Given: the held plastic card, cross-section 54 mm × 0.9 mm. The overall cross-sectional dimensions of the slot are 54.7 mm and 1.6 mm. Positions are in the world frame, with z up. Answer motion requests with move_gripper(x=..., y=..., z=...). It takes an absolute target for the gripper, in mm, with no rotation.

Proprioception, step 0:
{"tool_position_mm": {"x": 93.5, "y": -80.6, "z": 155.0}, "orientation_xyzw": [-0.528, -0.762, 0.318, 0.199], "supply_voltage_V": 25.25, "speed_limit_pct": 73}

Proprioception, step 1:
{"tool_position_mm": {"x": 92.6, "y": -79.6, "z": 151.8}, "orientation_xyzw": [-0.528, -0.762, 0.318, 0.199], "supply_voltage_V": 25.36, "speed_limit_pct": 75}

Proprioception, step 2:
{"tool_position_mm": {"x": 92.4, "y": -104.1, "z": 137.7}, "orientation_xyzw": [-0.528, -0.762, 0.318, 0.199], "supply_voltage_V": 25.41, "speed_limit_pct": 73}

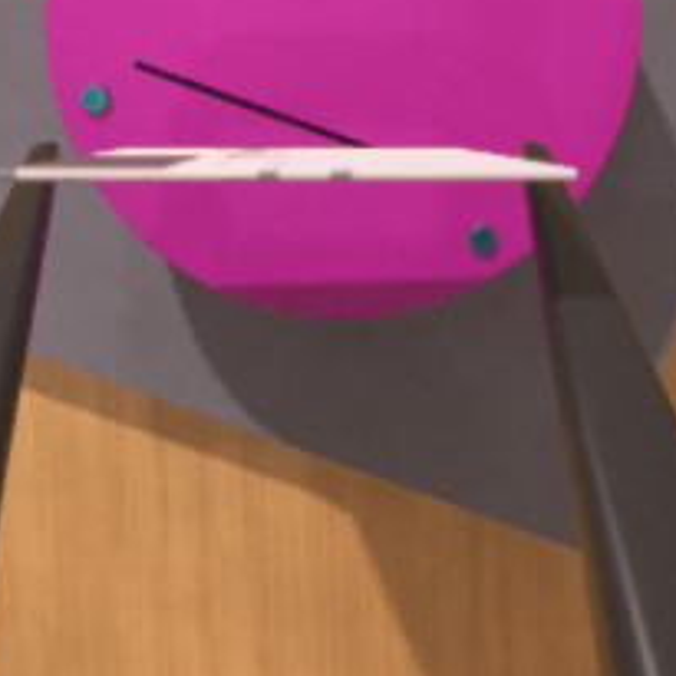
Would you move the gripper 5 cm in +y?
move_gripper(x=92.4, y=-54.1, z=137.7)
